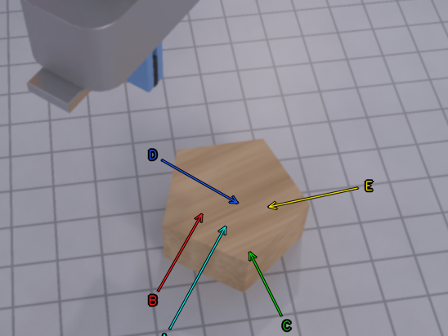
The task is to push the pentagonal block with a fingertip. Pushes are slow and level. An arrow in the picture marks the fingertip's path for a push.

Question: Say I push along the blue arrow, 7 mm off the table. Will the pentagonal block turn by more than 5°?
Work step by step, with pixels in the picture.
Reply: The push goes from (162, 160) to (237, 202).
In the picture, it goes mostly right.
The center of mass is at (230, 211). Projected to the push's height, it's at (229, 220).
The push's line passes above the center of mass.
Pushing right, above the center of mass, turns it clockwise.
Answer: Yes.
